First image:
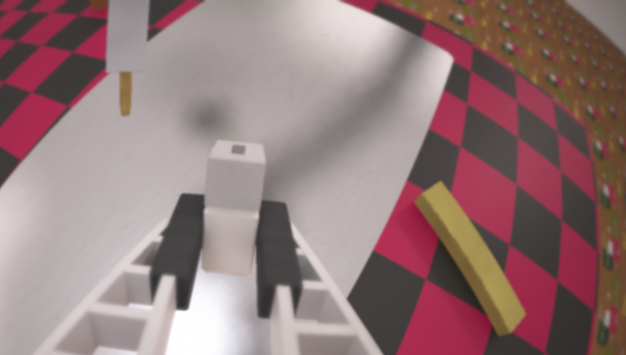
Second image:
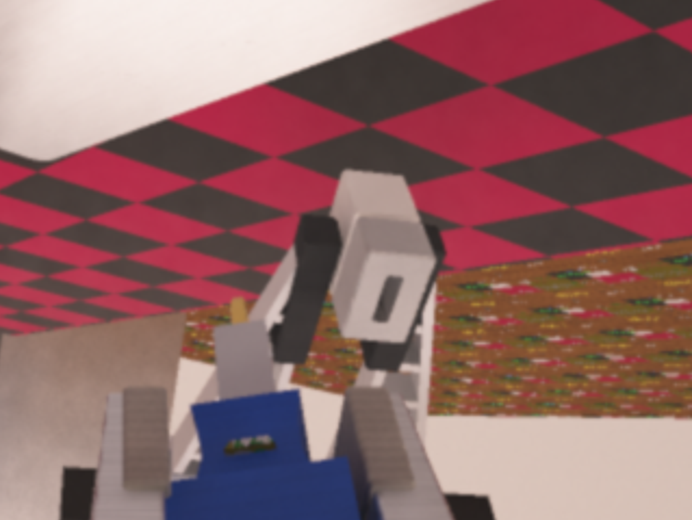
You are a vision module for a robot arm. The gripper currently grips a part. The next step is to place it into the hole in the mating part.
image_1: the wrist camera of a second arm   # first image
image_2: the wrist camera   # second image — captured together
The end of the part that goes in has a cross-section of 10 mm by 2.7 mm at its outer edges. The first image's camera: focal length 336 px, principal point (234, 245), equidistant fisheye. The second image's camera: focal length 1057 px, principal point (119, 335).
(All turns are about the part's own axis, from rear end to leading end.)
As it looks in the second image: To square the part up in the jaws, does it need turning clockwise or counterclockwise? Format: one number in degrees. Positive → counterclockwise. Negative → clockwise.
-13
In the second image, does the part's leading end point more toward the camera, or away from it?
Away
